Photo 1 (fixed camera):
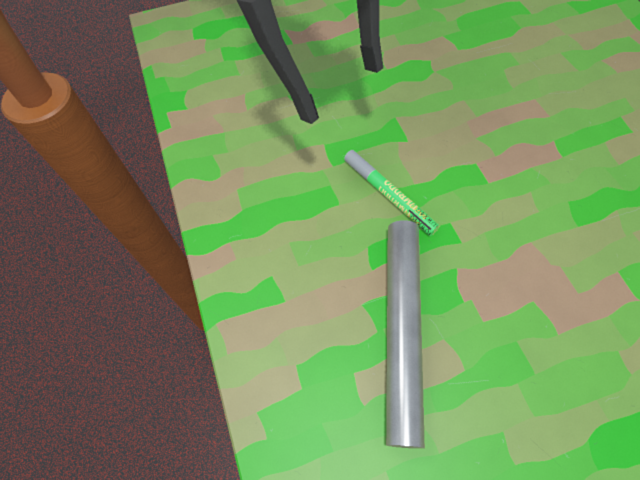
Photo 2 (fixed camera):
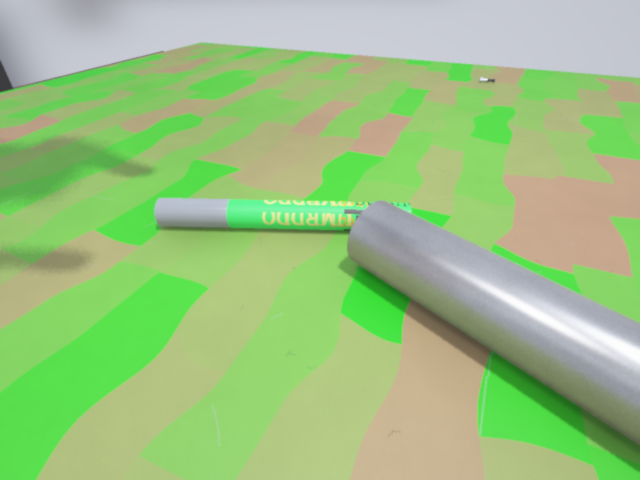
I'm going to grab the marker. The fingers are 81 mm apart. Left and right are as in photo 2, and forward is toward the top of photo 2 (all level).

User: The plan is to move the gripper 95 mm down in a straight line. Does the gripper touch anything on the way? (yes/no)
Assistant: no
